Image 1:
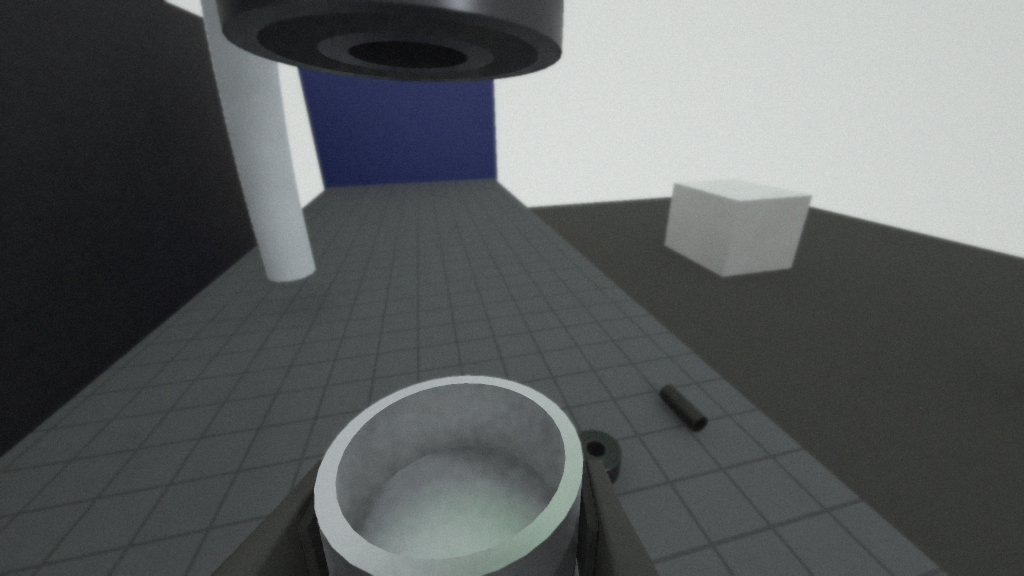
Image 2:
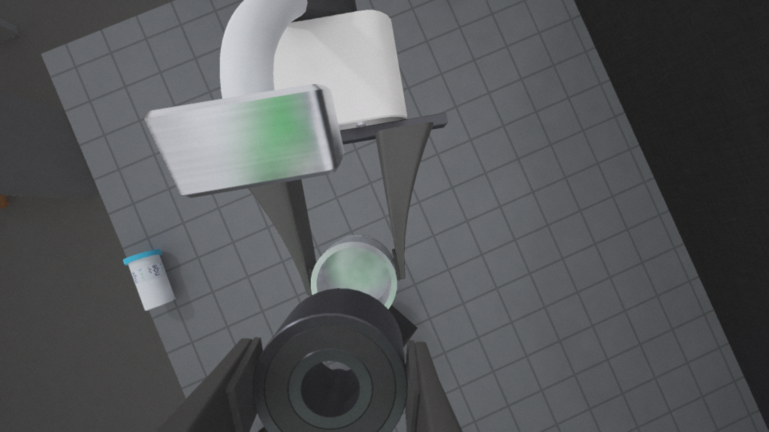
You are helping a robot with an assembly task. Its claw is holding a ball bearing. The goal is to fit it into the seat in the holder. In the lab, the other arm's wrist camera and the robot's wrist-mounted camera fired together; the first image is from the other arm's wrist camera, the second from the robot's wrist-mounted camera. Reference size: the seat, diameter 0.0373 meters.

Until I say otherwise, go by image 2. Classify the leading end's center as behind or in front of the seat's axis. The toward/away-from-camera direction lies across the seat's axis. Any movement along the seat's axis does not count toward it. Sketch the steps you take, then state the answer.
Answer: Image 2: leading end at (341, 348), seat at (354, 284)
Image 1: leading end at (410, 56), seat at (455, 447)
Let g be the gap along the axis, d the offset away from image 2's camera, and s the offset to the right in image 2
s ≈ 2.0 mm
In image 2 it looks 18.4 mm out along the axis: 0.34 g + 0.94 d - 0.02 s = 18.4
In image 1 it looks 43.5 mm out along the axis: 0.74 g + 0.53 d + 0.41 s = 43.5
Solving: g = 58.9 mm, d = -1.7 mm
Answer: in front

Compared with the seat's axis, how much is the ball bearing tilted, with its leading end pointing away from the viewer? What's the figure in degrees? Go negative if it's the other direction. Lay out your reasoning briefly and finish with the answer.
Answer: If it were straight, the ball bearing would be seen about 31° from end-on
It's seen about 31° from end-on
Its back end leans 31 - 31 = 0°
Answer: 0
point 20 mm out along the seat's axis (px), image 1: (449, 342)
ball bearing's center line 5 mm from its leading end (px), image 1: (406, 7)
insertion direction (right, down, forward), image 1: [0.00, 0.95, 0.32]
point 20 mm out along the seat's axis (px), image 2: (349, 299)
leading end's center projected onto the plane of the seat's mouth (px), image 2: (358, 282)
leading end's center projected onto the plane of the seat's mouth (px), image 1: (441, 449)
